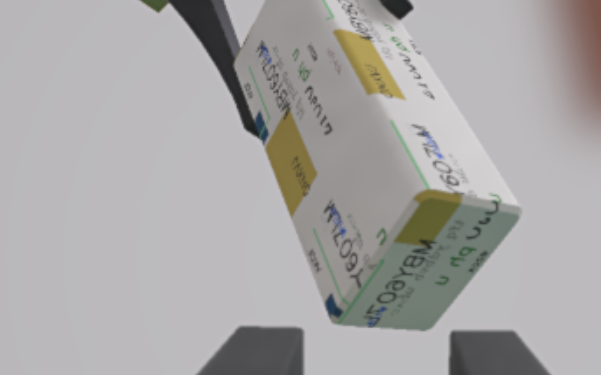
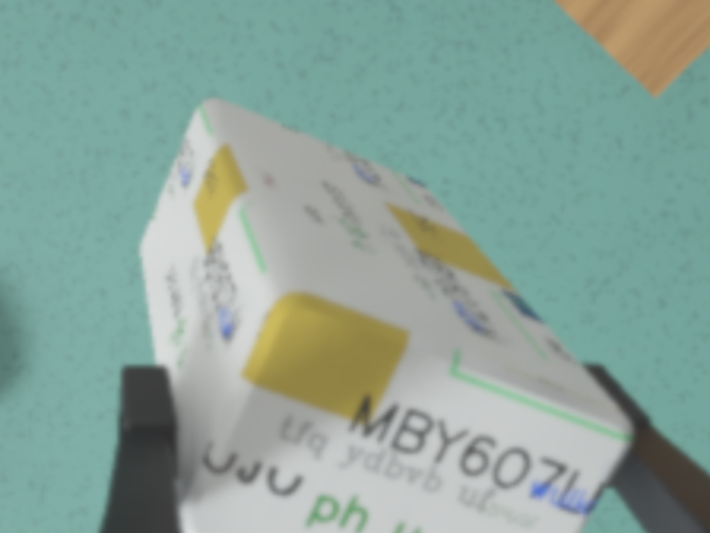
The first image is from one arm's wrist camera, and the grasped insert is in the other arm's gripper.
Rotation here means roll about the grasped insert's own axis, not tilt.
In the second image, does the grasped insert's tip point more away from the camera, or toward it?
away

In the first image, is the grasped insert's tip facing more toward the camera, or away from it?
toward

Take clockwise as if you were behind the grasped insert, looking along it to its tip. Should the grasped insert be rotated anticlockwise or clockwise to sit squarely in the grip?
anticlockwise

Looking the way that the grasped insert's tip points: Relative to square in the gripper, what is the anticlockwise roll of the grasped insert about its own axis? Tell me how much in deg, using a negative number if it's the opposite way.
-21.1
